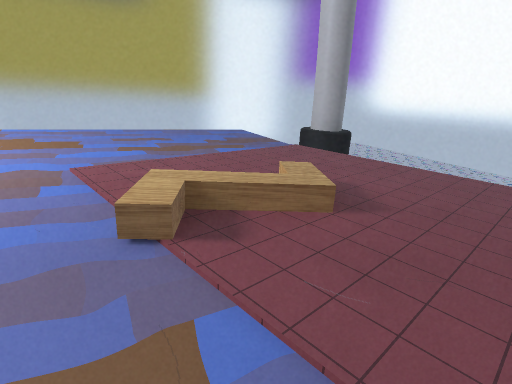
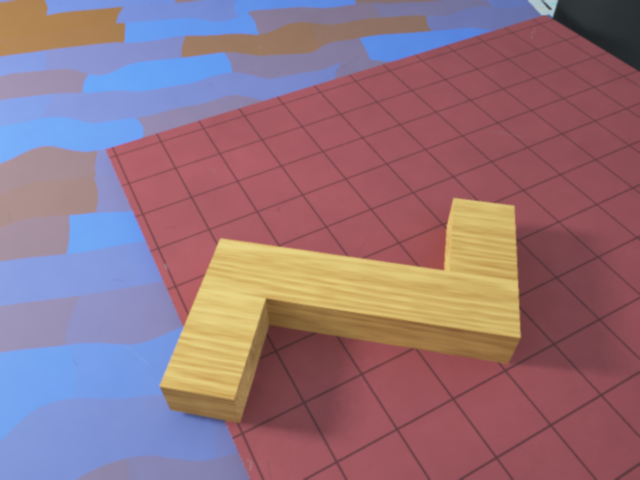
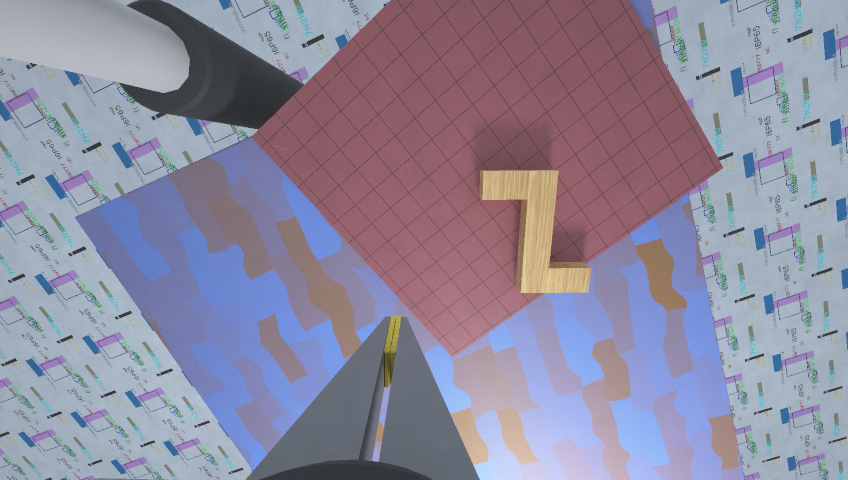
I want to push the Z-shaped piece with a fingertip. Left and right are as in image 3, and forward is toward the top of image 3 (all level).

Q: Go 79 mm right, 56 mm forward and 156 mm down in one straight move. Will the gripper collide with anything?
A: No
